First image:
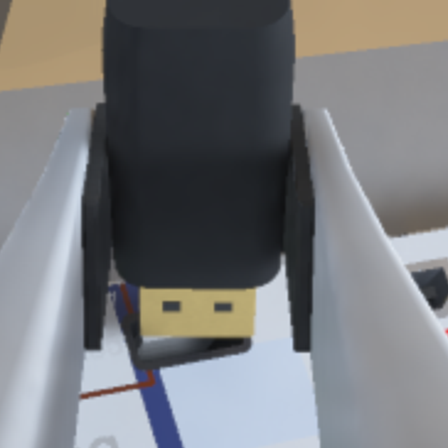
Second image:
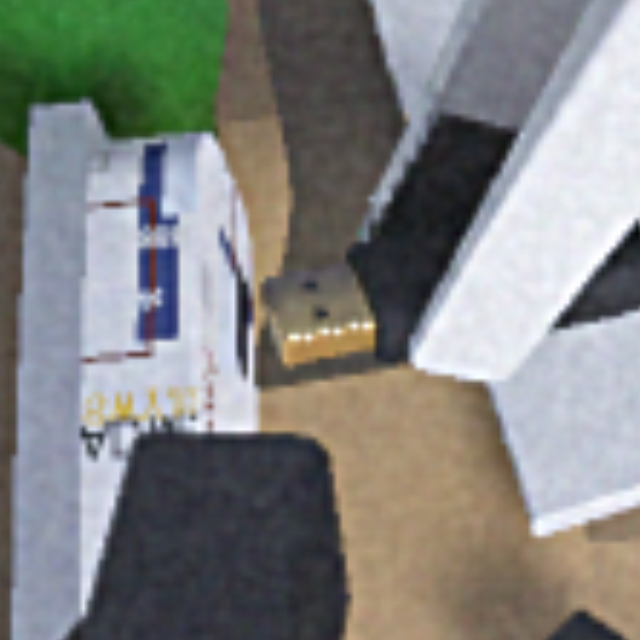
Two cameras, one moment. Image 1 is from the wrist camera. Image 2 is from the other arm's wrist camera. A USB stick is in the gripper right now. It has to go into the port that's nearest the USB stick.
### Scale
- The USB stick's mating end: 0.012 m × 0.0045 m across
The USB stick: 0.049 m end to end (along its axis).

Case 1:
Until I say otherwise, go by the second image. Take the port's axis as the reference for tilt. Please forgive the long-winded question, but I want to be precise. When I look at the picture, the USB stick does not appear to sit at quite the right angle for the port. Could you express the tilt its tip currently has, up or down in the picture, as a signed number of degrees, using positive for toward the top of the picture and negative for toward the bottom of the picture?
-5°
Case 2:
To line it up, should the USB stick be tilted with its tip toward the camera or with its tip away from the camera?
Tilt it 19° with its tip away from the camera.
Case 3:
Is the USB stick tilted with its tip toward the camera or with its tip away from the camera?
It's tilted 19° with its tip toward the camera.
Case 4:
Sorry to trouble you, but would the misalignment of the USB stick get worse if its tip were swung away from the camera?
No
